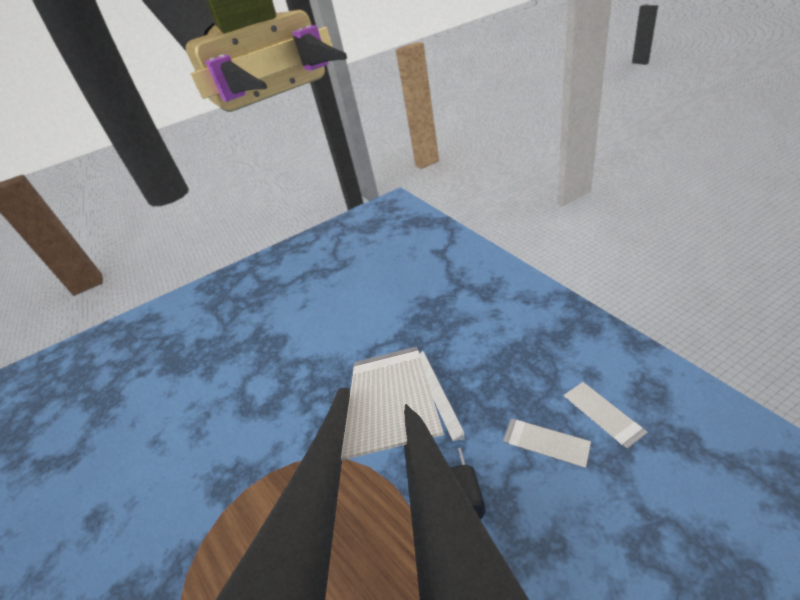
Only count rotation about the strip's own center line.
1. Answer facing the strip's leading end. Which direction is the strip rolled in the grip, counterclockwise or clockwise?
Clockwise
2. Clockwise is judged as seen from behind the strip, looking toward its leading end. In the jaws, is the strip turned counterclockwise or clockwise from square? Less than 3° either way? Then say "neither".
Counterclockwise
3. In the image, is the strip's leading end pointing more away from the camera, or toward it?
Away
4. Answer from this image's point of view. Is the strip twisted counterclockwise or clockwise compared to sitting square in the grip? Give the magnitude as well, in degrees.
14.9° counterclockwise
